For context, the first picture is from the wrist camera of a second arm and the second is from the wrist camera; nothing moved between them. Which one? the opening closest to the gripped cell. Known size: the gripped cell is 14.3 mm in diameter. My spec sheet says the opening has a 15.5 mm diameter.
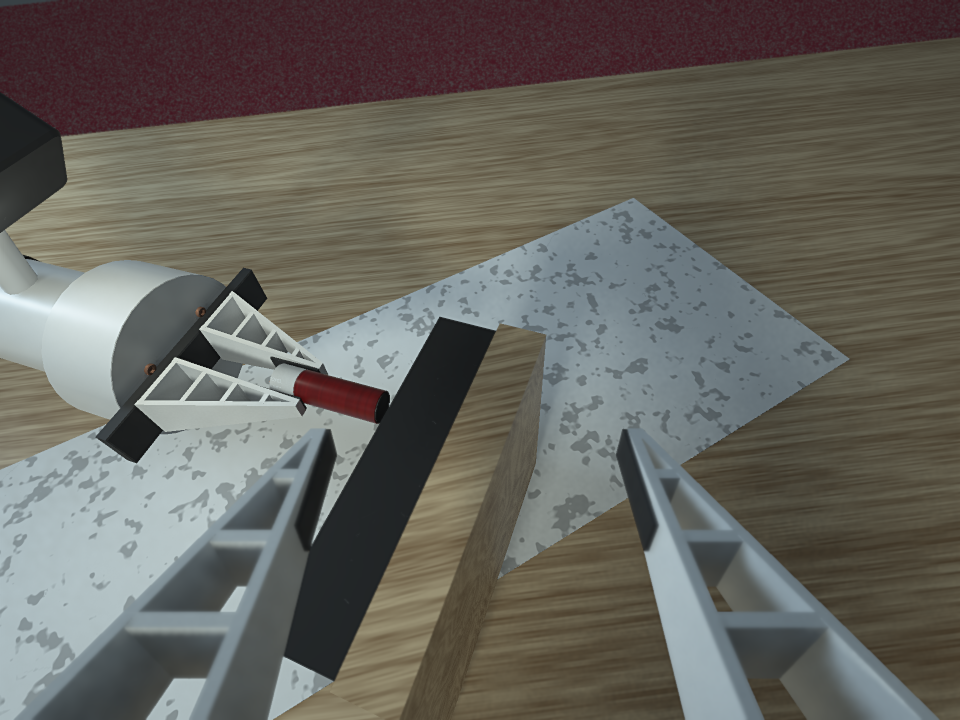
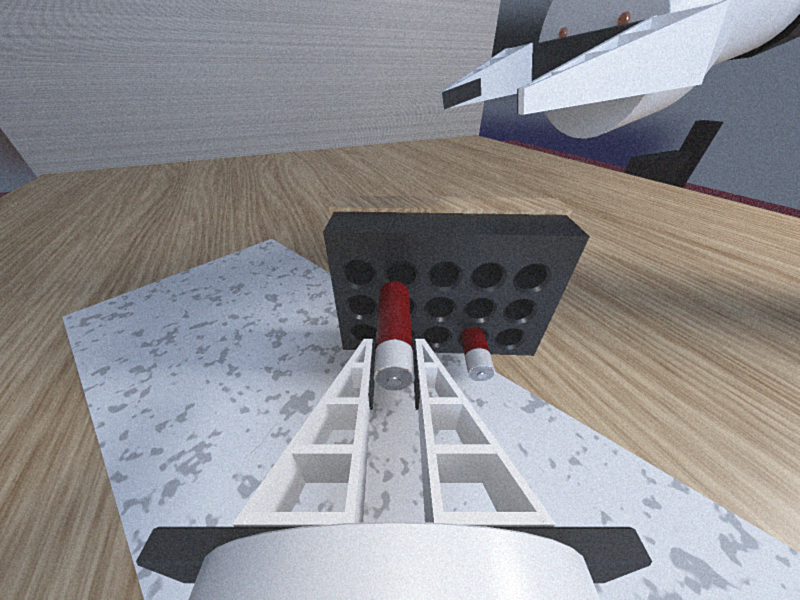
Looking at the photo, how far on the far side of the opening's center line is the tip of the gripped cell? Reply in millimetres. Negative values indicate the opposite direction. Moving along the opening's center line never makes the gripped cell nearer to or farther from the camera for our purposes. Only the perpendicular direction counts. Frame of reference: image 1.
2
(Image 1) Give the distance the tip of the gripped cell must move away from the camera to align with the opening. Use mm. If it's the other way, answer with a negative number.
-2
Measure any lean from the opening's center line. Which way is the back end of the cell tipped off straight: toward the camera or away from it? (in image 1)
The back end is tipped toward the camera.
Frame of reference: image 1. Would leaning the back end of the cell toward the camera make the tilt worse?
Yes
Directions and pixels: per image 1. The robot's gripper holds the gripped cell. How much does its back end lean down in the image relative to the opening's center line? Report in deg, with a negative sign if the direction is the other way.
2
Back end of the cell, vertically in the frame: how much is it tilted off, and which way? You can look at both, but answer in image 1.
2°, down
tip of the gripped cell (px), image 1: (382, 407)
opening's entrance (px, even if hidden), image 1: (409, 422)
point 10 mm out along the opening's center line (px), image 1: (387, 415)
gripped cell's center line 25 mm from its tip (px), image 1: (329, 393)
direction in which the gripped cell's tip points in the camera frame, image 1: [0.95, 0.23, -0.23]
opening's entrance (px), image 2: (401, 276)
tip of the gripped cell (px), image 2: (394, 293)
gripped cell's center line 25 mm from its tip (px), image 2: (394, 329)
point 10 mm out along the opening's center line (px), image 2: (400, 287)
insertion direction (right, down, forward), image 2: [0.04, -0.62, 0.78]
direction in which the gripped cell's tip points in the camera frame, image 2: [0.00, -0.61, 0.79]
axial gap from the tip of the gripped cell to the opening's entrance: 14 mm
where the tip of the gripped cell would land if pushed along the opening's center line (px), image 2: (395, 276)
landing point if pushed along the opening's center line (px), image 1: (413, 417)
